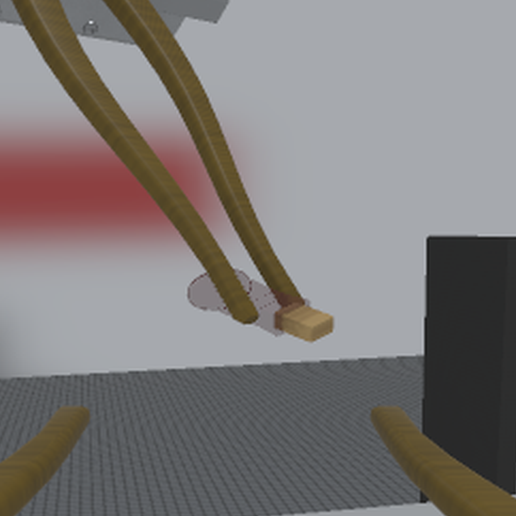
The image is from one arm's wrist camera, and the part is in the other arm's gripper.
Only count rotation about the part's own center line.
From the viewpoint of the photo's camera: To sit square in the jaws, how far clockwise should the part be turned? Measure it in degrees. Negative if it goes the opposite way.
14

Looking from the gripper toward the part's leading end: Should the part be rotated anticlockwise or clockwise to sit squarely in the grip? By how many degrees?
anticlockwise, 14°

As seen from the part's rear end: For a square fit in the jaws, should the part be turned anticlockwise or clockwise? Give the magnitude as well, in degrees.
anticlockwise, 14°
